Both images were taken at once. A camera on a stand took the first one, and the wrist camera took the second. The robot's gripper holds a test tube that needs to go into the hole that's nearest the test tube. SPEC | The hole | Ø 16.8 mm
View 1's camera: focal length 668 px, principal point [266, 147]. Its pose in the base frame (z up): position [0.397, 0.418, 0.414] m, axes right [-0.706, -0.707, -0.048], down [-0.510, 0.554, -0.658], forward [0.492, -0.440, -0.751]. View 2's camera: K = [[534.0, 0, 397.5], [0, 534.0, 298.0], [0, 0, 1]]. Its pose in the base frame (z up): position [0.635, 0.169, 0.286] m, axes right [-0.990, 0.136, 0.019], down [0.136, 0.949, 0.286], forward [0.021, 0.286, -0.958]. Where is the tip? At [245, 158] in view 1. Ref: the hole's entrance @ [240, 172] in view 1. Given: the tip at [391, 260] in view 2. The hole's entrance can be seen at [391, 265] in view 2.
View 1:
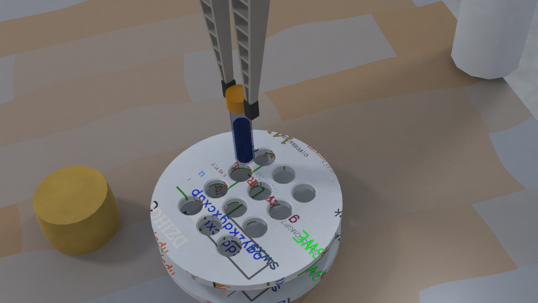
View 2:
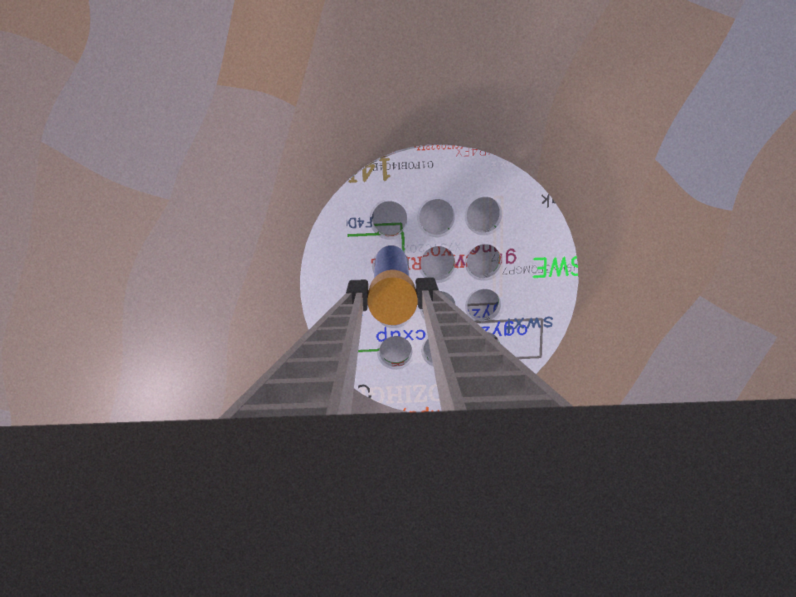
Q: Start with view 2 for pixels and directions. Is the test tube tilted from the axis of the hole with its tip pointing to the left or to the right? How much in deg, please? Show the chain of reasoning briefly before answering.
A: Tip at [391, 260]
50 mm back along its center line: [392, 289]
If it were straight, that would be at [392, 289]
The difference has a component of 0.2 px to the right
At about 2.73 px/mm, that's 0.2 / 2.73 = 0.1 mm
Its back end leans asin(0.1 / 50) = 0° that way
=> 0°
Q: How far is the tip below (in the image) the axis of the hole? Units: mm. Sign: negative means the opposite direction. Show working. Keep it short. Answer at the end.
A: Tip at [391, 260], hole at [391, 265]
Gap along the axis ≈ 11.4 mm
Pushed straight in, it lands at [390, 255]
Its miss has a component of 11.0 px toward the top of the picture
Scale that way ≈ 2.05 px/mm
Offset = 11.0 / 2.05 = 5.4 mm
=> -5.4
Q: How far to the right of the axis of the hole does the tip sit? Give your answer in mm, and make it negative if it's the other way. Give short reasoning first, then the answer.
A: Tip at [391, 260], hole at [391, 265]
Gap along the axis ≈ 11.4 mm
Pushed straight in, it lands at [390, 255]
Its miss has a component of 0.9 px to the left
Scale that way ≈ 2.09 px/mm
Offset = 0.9 / 2.09 = 0.4 mm
=> -0.4
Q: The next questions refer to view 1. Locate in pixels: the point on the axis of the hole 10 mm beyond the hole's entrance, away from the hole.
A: [239, 163]
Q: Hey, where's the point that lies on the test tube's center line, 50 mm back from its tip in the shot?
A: [239, 109]
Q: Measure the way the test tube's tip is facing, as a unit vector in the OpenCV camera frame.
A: [0.05, 0.66, 0.75]
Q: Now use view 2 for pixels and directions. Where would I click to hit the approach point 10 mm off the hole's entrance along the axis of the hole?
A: [392, 270]
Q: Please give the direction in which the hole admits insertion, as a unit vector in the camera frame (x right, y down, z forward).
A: [-0.02, -0.29, 0.96]
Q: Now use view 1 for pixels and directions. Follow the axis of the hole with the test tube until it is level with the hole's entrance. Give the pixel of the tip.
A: [246, 168]
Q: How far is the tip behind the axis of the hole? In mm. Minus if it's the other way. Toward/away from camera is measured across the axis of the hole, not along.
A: 3.1
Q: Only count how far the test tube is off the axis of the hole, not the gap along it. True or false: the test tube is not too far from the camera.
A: False
